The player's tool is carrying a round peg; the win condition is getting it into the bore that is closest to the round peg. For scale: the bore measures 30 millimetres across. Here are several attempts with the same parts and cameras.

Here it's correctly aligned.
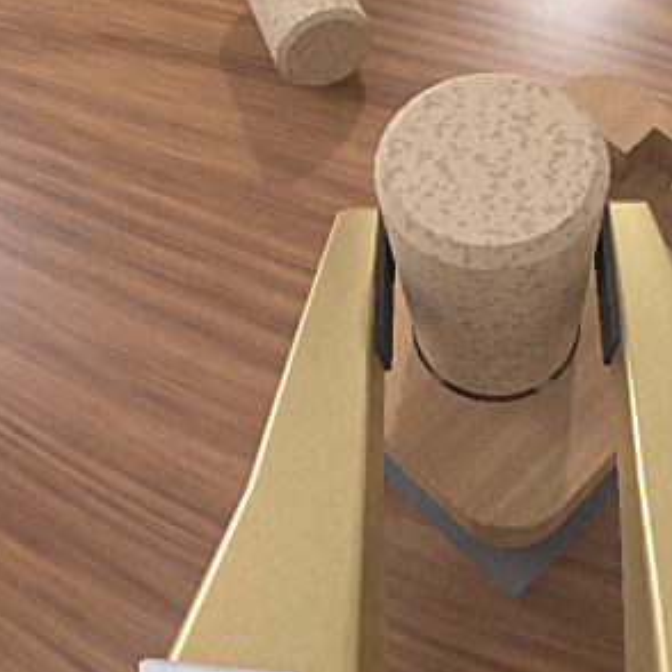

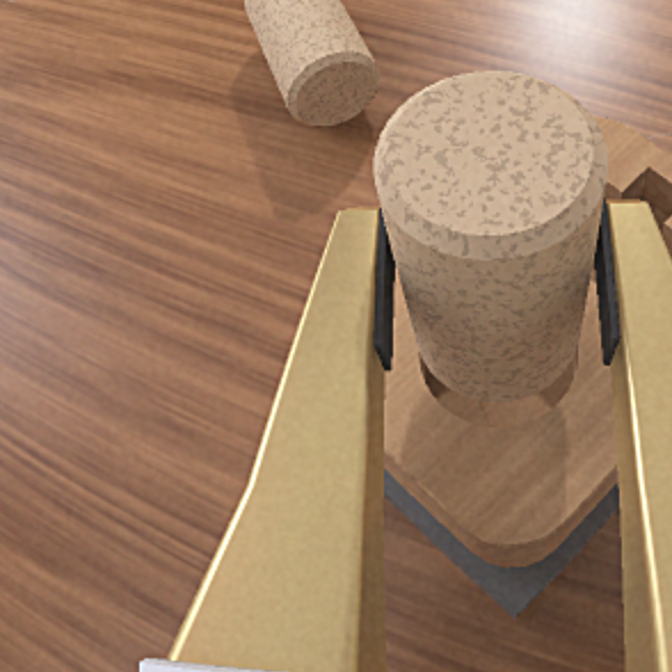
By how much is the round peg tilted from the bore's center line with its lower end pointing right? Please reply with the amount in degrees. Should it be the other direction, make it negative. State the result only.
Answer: 0
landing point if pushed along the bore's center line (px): (498, 351)

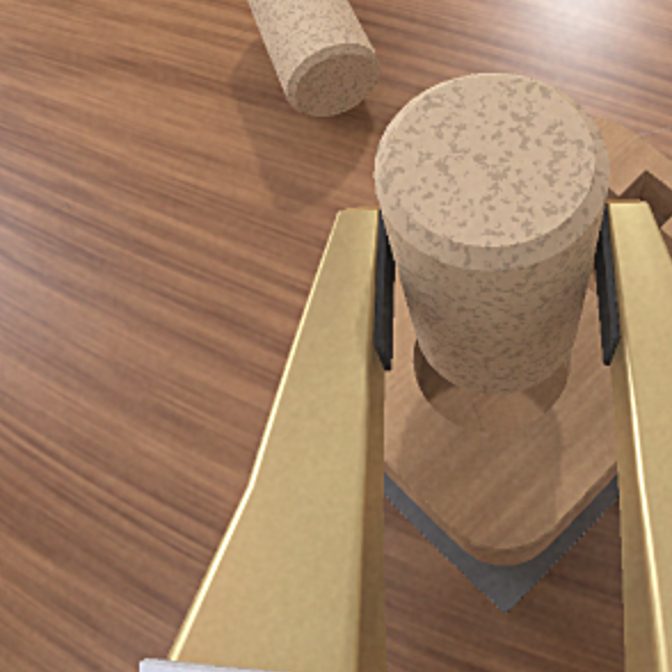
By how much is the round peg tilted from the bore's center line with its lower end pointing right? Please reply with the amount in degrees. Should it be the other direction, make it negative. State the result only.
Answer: 0
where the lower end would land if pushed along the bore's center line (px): (497, 344)

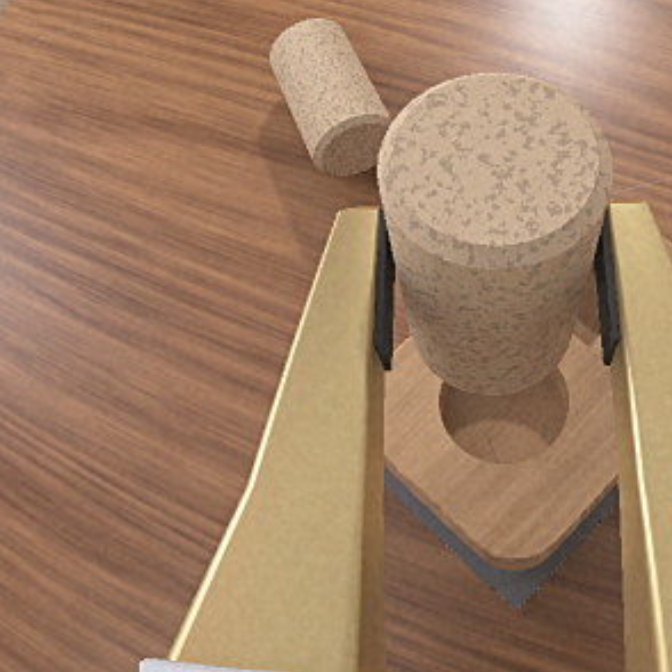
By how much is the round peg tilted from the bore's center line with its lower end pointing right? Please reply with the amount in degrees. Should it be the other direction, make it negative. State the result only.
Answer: -1
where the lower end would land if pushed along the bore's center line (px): (494, 397)

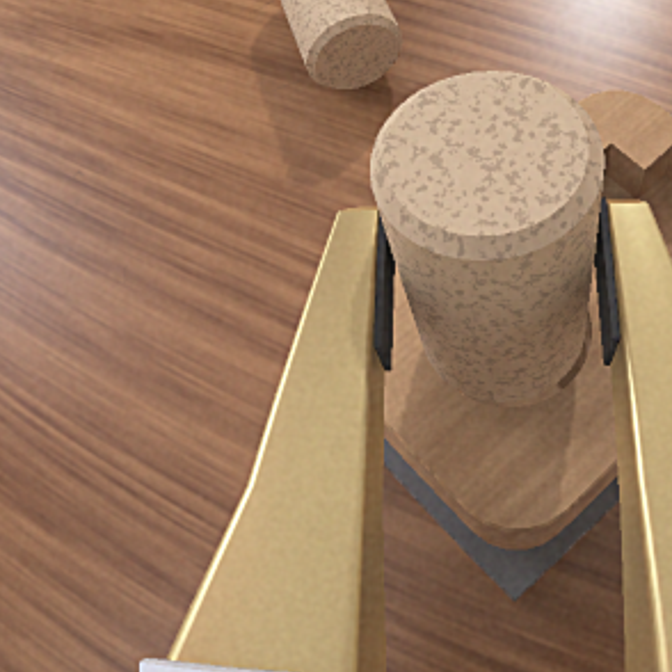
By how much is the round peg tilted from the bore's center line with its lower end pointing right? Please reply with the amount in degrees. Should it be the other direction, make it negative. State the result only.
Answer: 2
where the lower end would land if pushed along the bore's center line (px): (503, 338)

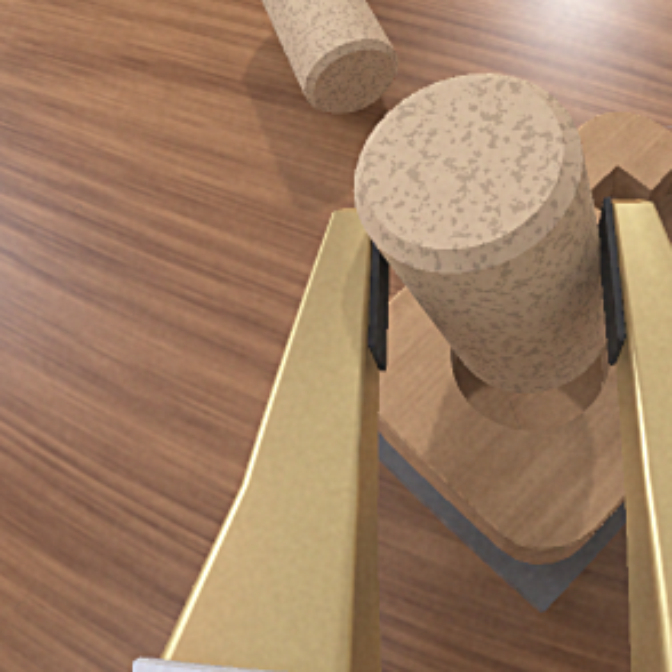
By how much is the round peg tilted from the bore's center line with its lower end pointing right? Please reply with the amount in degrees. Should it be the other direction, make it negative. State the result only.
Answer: 11
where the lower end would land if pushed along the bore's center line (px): (530, 340)

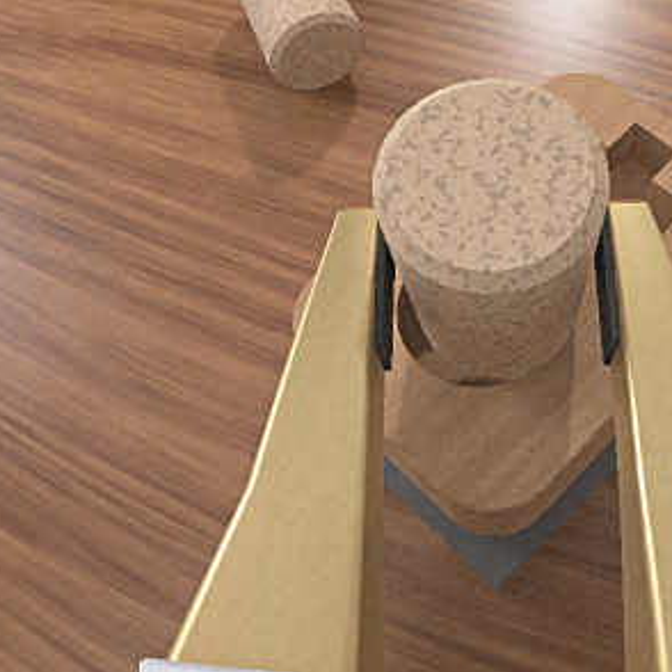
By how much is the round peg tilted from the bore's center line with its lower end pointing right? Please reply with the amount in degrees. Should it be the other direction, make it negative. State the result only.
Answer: 1
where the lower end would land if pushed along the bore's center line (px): (497, 304)
